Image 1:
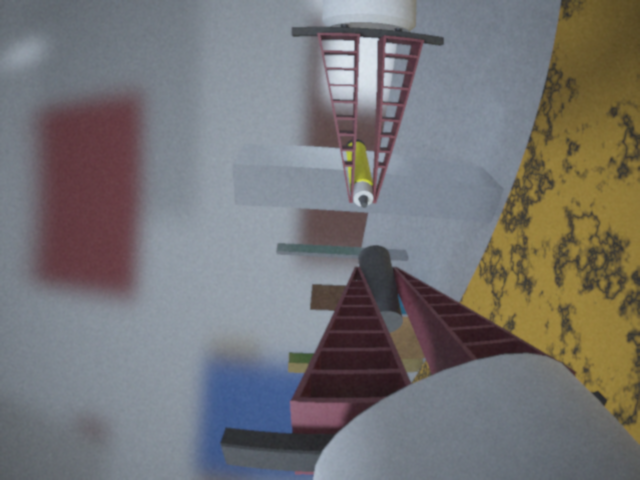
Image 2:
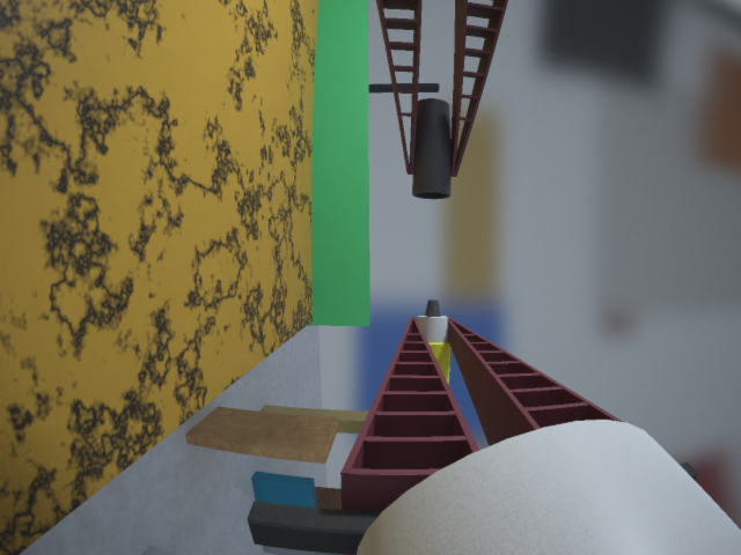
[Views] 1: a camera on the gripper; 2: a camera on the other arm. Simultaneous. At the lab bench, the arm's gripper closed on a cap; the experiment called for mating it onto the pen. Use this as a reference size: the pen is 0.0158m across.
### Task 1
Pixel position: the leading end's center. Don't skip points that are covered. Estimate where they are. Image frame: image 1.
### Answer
(374, 256)
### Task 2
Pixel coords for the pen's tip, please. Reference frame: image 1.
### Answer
(364, 205)
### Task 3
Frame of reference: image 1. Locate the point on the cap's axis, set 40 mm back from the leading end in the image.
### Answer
(381, 309)
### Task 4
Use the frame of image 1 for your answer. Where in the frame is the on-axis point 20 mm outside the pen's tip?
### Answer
(366, 223)
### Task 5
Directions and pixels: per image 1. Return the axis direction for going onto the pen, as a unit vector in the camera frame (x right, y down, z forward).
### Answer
[0.02, -0.71, 0.71]
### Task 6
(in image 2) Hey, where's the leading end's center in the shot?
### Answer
(431, 195)
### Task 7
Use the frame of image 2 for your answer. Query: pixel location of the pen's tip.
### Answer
(433, 300)
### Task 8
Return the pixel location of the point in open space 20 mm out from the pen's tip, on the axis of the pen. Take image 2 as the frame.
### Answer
(434, 258)
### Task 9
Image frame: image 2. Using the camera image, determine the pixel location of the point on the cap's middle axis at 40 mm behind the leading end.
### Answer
(431, 121)
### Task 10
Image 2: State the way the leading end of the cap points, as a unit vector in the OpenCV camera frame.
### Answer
[-0.03, 1.00, 0.05]
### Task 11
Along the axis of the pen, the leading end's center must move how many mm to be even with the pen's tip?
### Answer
51.1 mm
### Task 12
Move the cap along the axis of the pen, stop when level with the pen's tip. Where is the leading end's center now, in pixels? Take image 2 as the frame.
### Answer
(430, 300)
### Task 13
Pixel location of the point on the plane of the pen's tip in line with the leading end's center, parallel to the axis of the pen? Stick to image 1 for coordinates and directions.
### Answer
(366, 204)
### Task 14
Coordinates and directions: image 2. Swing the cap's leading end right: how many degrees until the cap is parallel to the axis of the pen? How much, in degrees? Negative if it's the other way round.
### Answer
1
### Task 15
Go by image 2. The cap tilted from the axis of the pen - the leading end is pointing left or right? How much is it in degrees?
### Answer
left, 1°
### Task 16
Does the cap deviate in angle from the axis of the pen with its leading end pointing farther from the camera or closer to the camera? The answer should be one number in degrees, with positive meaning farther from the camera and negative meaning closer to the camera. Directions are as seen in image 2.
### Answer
5
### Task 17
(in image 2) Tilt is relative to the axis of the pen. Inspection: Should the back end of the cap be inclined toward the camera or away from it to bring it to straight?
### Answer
The back end should be inclined 5° away from the camera.
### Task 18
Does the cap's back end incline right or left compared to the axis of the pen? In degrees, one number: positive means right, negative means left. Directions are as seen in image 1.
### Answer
1
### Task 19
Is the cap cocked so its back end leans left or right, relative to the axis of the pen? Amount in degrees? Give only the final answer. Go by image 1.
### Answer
right, 1°
